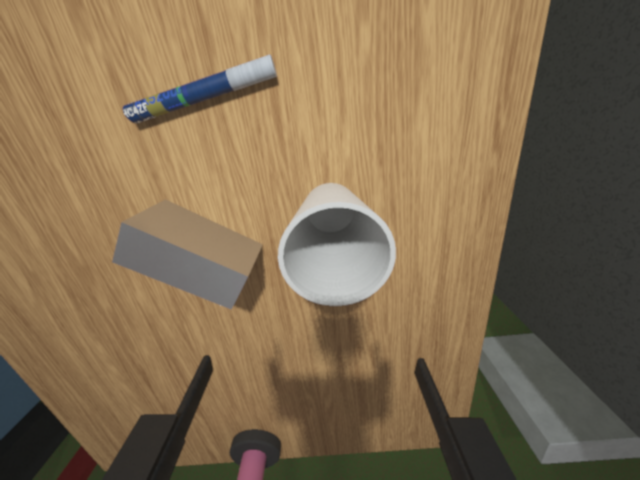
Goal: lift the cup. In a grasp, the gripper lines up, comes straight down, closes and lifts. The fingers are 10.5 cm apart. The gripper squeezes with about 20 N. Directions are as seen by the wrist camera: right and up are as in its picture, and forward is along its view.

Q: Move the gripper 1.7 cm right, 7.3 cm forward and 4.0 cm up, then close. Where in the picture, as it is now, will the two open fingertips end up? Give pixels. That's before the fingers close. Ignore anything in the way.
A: (272, 269) and (402, 271)

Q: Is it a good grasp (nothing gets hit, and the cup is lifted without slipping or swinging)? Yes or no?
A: Yes
